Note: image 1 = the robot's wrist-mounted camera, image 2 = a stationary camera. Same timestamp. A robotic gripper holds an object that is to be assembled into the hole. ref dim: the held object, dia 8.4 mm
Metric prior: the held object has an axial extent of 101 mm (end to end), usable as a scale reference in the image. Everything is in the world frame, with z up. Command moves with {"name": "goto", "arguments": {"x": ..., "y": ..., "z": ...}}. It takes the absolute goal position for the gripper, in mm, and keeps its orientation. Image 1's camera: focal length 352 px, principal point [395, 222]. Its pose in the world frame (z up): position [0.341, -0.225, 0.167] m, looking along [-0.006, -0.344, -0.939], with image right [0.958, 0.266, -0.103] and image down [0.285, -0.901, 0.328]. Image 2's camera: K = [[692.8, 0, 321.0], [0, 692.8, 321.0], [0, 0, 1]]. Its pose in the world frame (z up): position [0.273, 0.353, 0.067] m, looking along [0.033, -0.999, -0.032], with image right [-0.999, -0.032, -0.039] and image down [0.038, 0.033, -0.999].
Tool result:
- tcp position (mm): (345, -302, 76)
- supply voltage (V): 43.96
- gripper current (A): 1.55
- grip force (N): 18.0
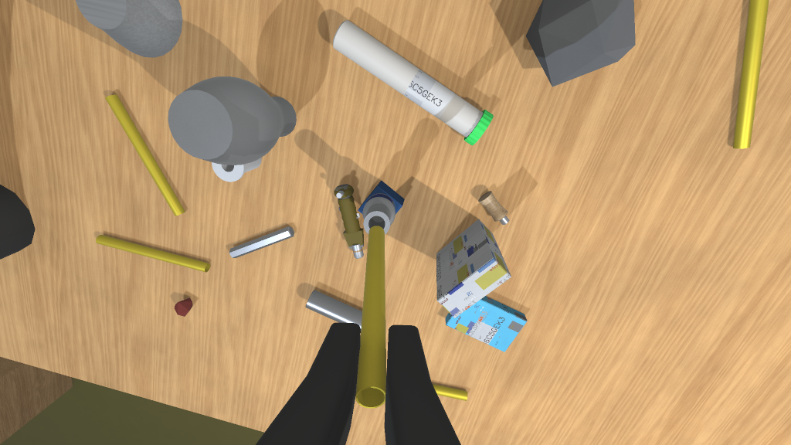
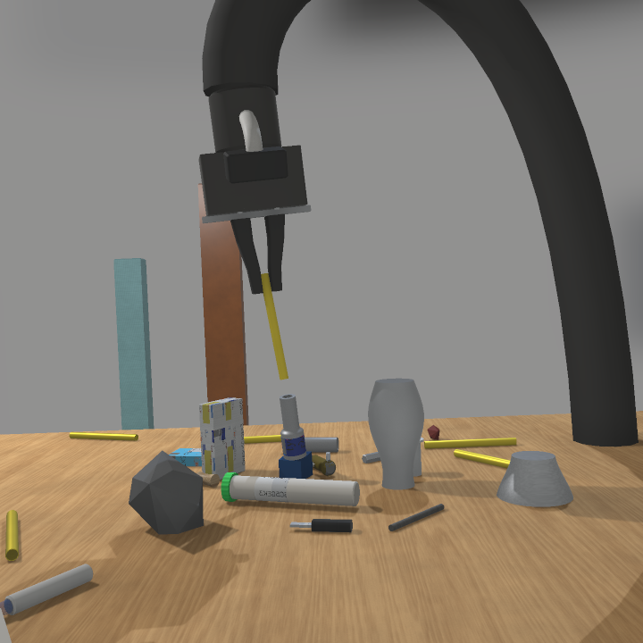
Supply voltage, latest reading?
43.96 V
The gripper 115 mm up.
{"name": "goto", "arguments": {"x": 345, "y": -302, "z": 191}}
